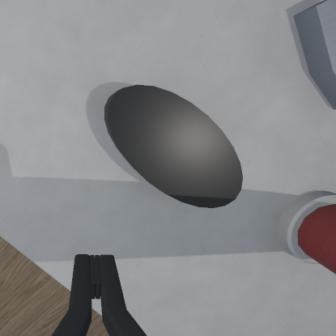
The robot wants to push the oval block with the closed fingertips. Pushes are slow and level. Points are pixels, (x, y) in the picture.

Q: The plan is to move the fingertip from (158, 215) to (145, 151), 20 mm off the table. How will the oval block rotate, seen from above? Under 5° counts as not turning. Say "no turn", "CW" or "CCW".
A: CW
